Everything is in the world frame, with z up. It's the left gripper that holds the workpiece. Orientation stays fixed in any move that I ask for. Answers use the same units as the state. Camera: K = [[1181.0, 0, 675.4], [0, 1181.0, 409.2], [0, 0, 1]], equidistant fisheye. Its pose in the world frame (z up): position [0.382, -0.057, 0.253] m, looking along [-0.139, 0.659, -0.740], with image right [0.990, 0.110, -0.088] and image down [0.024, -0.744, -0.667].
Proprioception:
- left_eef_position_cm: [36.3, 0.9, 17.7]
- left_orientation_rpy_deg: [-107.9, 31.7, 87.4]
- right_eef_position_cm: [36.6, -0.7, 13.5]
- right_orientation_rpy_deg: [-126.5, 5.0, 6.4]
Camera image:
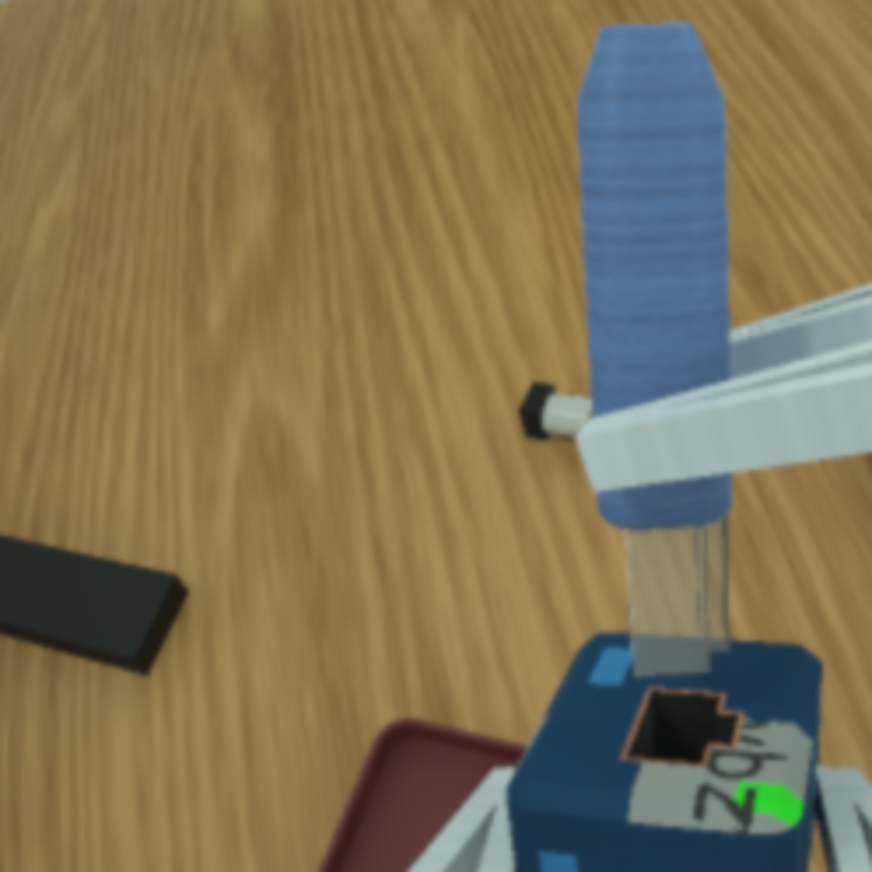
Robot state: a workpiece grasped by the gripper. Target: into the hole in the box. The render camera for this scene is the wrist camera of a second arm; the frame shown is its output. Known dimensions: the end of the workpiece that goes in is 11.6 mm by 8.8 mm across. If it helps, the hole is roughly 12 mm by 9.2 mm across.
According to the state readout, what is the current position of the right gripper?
[36.6, -0.7, 13.5]
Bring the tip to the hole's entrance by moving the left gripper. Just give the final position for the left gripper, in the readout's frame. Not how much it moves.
[36.4, 0.3, 17.2]
